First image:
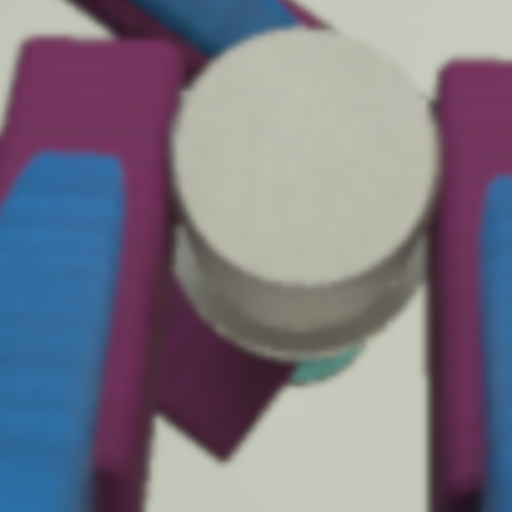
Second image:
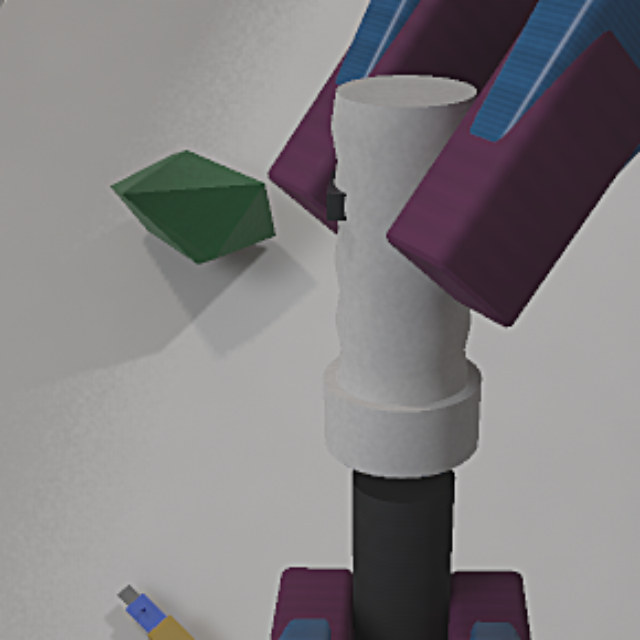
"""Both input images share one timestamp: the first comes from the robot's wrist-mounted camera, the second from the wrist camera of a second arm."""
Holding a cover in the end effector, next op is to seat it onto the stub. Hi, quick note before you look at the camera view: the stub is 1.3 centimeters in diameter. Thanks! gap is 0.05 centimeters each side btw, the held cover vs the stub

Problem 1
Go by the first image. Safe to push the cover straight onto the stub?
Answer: Yes. It's lined up and straight, so push it straight on.
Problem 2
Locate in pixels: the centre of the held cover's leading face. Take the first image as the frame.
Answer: (301, 227)
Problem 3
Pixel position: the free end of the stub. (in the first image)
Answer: (300, 238)
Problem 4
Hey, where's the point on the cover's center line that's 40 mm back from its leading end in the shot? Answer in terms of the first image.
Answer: (304, 157)
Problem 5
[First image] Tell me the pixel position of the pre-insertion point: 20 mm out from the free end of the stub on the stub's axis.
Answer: (302, 210)
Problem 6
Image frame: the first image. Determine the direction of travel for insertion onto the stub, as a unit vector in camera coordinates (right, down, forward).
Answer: [0.02, 0.14, 0.99]
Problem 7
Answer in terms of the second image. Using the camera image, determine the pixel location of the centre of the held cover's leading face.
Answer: (401, 441)
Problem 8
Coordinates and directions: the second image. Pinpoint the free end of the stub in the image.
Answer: (403, 476)
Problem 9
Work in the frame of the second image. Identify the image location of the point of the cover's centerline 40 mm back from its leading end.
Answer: (406, 96)
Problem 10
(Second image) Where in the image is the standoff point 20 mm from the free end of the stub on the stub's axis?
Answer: (405, 325)
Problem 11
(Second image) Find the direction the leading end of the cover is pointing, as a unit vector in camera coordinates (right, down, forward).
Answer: [0.00, 0.82, 0.57]
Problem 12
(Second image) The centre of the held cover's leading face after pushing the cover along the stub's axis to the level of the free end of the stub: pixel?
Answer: (401, 476)
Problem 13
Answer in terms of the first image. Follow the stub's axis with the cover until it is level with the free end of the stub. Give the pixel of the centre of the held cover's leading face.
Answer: (300, 234)
